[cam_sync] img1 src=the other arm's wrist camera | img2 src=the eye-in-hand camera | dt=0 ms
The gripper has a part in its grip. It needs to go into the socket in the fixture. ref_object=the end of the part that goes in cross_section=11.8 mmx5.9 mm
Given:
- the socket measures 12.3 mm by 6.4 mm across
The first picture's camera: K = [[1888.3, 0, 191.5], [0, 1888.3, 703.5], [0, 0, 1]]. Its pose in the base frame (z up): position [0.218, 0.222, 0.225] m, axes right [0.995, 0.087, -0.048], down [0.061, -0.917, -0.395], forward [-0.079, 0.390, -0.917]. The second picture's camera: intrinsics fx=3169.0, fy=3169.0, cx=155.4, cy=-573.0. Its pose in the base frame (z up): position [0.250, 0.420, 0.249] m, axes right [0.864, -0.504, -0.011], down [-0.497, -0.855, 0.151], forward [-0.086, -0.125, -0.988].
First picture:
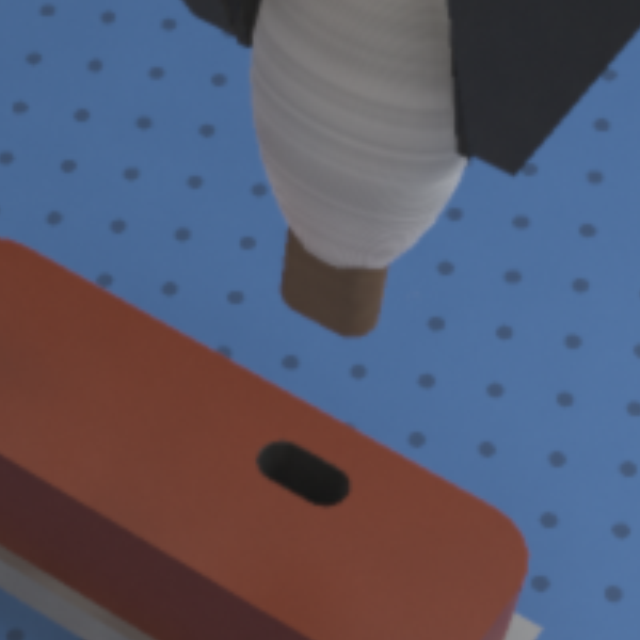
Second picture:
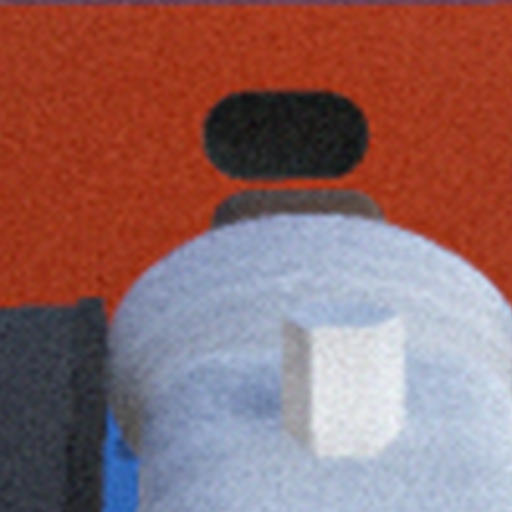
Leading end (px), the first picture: (328, 307)
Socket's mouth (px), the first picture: (303, 473)
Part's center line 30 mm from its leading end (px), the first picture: (361, 91)
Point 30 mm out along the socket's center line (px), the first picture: (329, 304)
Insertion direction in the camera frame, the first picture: [-0.04, 0.51, 0.86]
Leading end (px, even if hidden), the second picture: (298, 231)
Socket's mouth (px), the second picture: (285, 135)
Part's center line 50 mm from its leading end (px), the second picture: (330, 476)
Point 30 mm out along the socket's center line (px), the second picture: (298, 233)
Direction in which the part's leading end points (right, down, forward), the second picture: [0.01, 0.01, 1.00]
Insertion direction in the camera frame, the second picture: [0.01, 0.01, 1.00]
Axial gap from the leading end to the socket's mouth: 29.6 mm
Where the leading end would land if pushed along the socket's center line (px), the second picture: (285, 135)
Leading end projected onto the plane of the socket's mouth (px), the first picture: (303, 473)
